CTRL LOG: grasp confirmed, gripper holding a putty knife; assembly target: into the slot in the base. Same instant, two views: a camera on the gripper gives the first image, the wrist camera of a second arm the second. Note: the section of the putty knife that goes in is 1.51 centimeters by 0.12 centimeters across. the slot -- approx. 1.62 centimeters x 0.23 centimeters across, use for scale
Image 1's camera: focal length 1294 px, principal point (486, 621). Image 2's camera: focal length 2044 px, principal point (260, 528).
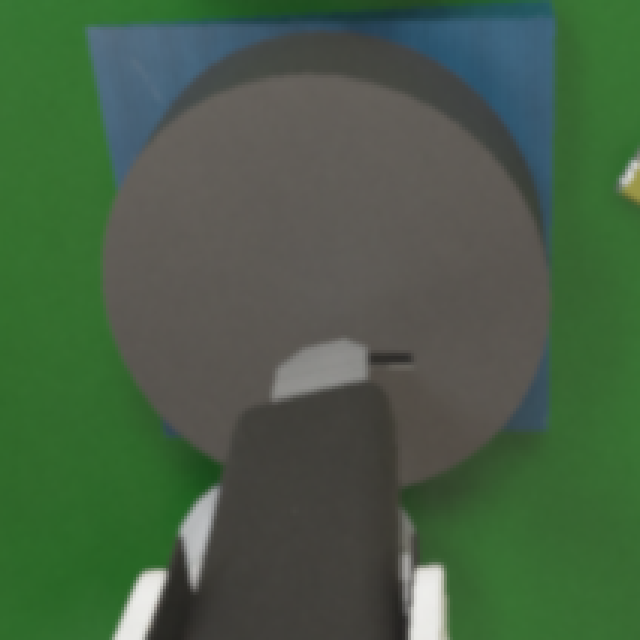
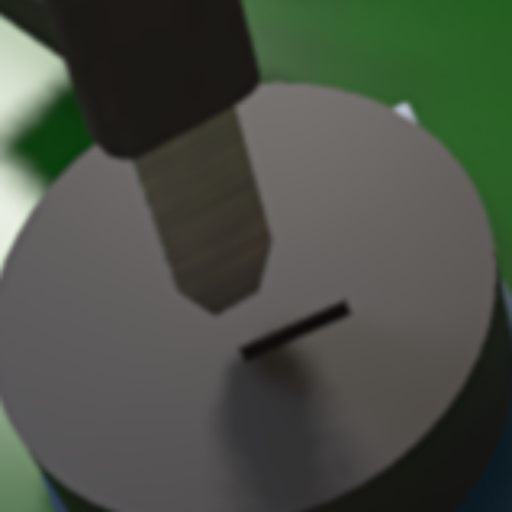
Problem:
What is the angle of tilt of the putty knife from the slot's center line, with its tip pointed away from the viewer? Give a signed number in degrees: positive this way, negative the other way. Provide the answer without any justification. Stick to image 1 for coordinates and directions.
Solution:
9
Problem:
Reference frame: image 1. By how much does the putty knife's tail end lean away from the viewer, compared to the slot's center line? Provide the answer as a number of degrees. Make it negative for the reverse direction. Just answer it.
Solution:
-9
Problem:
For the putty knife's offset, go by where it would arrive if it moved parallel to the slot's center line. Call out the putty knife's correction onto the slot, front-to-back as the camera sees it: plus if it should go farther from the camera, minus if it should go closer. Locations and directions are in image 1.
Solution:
+4 mm
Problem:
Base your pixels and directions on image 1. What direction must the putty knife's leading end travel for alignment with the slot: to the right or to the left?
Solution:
Right
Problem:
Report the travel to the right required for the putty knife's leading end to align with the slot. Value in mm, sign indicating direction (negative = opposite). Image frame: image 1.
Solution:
7
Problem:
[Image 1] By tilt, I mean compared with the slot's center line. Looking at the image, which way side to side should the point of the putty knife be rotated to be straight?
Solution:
Right
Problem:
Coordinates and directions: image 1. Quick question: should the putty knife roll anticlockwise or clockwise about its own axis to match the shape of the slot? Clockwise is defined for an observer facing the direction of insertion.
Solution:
Clockwise
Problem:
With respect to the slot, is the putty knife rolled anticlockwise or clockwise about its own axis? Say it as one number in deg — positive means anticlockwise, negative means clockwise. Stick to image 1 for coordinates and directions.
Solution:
11
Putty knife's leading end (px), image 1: (324, 346)
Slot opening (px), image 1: (364, 361)
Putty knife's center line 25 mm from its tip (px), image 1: (319, 398)
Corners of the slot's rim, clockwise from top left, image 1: (317, 356), (410, 354), (411, 366), (318, 368)
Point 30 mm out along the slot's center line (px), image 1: (351, 451)
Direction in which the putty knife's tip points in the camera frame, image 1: [-0.08, -0.50, 0.86]
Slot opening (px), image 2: (295, 330)
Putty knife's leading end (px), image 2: (236, 303)
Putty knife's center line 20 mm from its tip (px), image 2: (205, 202)
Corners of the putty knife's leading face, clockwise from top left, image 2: (213, 314), (256, 290), (258, 292), (215, 317)
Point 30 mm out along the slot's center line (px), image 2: (248, 207)
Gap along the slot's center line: 5 mm
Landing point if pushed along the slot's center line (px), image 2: (243, 320)
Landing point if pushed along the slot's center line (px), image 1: (326, 334)
